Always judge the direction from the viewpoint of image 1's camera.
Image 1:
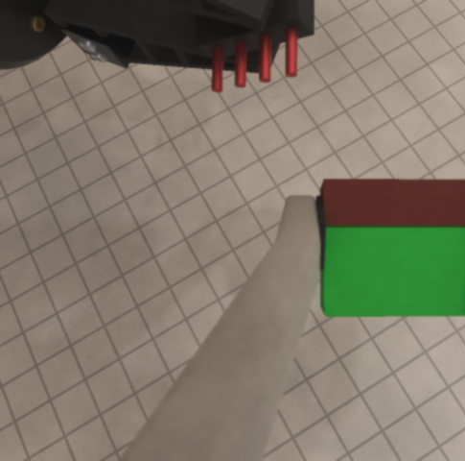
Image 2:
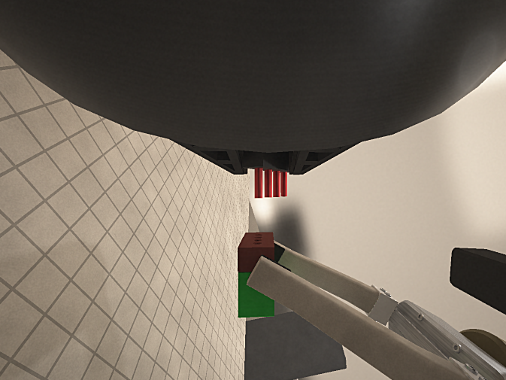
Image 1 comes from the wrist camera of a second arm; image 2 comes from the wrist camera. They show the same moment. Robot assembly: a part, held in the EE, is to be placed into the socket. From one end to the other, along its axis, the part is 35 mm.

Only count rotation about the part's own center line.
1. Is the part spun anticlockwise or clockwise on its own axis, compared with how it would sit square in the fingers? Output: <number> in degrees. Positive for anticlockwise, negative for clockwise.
28
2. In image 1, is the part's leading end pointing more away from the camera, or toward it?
Toward
